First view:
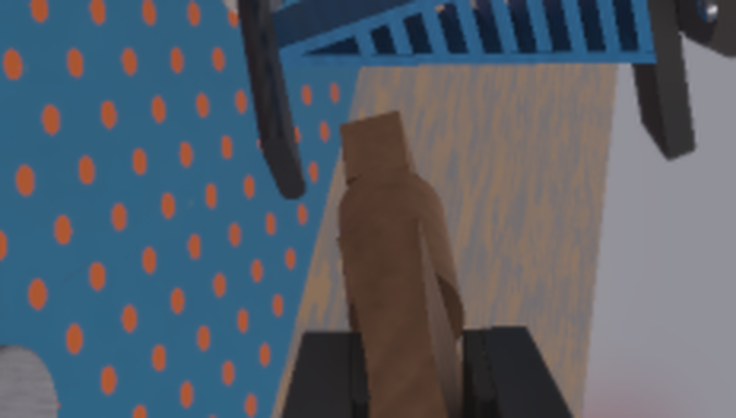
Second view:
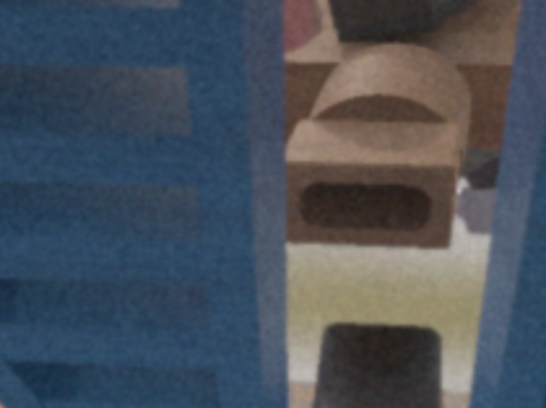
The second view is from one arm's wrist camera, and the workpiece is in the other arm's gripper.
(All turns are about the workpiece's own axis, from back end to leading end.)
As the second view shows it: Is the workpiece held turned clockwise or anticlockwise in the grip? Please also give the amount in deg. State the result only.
Clockwise, 13°
